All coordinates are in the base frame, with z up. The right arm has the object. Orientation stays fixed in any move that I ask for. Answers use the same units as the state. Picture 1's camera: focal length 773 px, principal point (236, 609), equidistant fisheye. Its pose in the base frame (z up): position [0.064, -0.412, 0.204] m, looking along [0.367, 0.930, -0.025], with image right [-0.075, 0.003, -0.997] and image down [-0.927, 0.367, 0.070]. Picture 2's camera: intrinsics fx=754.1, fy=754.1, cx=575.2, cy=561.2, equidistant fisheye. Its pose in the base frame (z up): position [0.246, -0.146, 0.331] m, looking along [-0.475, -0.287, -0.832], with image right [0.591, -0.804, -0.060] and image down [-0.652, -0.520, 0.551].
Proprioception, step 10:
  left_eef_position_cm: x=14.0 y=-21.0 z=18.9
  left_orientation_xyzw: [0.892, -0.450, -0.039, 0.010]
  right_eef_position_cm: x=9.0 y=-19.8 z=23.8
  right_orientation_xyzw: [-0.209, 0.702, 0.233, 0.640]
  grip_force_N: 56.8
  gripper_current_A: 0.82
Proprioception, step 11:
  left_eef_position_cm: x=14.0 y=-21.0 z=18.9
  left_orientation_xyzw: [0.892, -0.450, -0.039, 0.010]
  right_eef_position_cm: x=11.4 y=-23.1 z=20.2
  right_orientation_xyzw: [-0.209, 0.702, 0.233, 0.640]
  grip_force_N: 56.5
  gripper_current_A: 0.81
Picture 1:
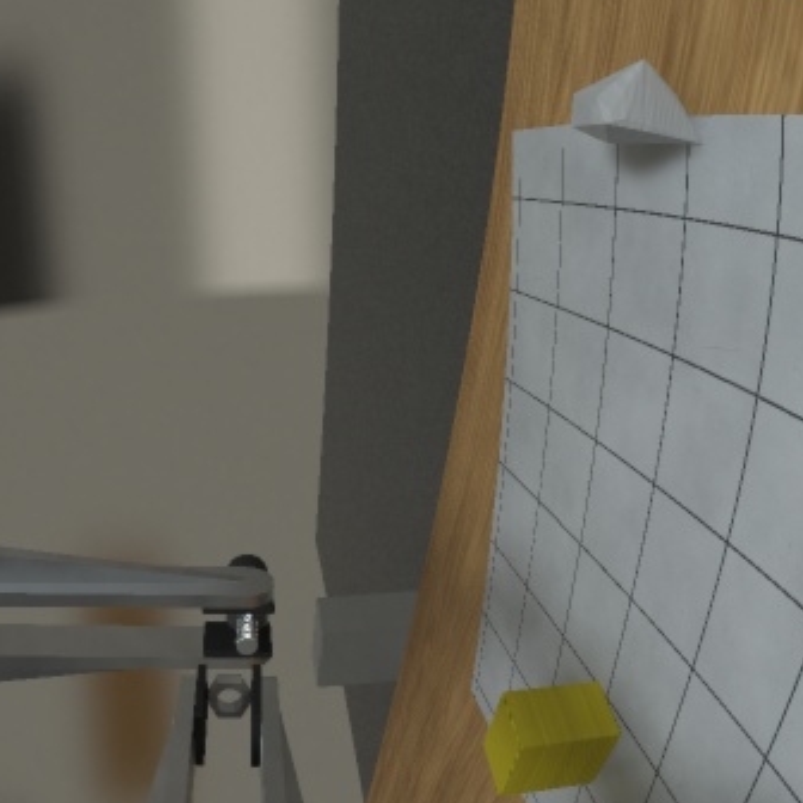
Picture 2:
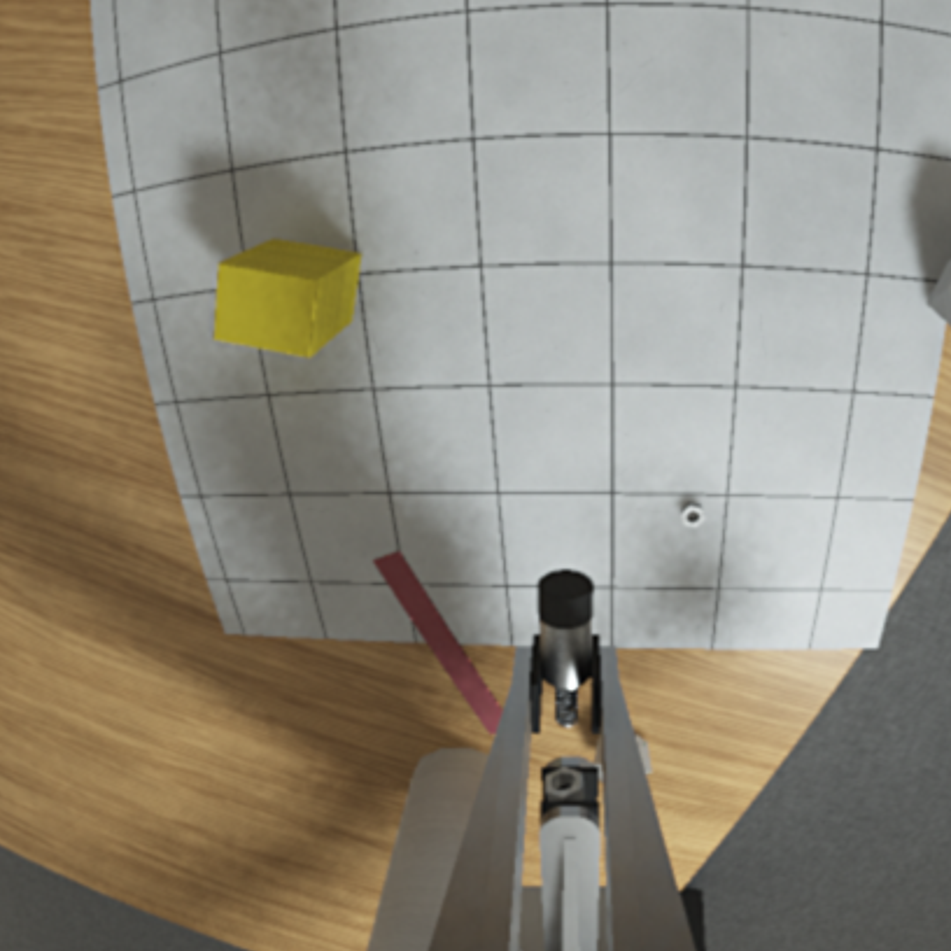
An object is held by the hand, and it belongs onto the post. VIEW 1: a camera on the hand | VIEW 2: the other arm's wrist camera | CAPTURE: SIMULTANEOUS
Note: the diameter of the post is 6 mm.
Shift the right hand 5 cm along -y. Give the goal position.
x=11.4 y=-28.1 z=20.2
